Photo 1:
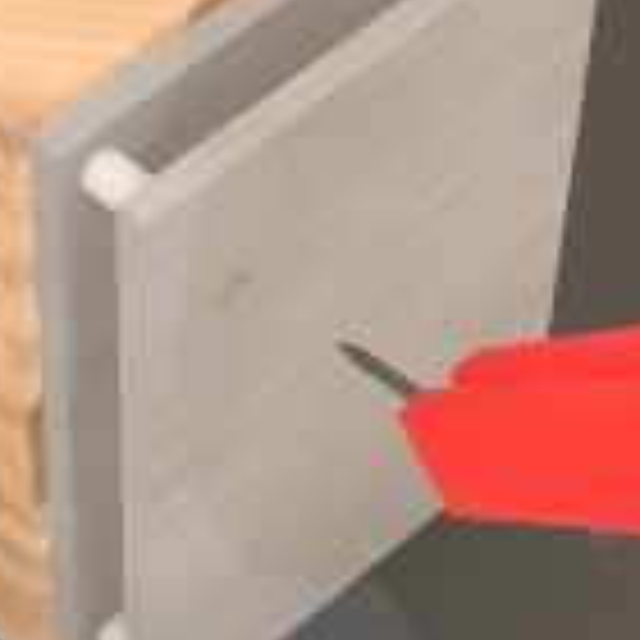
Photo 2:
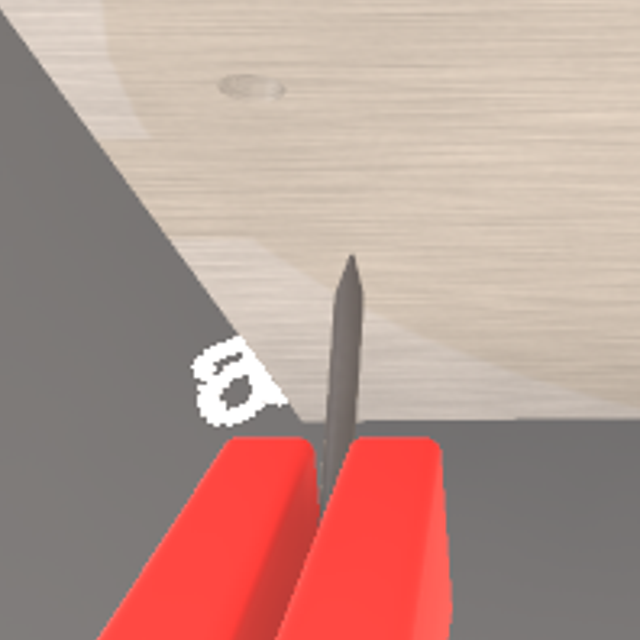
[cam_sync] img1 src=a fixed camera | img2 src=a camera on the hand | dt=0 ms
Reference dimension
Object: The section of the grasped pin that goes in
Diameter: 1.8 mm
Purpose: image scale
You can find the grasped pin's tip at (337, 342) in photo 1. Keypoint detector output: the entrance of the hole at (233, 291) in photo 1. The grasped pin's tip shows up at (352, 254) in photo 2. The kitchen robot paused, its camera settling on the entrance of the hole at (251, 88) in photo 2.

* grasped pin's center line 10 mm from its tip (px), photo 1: (411, 392)
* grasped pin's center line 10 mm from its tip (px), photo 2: (341, 409)
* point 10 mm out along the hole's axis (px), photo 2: (234, 239)
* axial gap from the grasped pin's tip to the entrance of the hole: 9 mm
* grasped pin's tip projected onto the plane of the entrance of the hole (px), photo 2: (364, 120)
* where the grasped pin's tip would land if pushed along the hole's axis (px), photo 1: (274, 293)

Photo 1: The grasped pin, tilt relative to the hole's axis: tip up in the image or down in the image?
down

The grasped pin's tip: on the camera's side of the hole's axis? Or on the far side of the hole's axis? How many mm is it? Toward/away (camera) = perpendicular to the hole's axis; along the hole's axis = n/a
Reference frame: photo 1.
far side, 8 mm

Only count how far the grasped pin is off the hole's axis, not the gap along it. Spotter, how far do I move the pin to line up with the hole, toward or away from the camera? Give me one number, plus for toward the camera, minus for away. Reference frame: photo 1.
+8 mm

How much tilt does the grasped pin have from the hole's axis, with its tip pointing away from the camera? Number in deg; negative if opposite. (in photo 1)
1
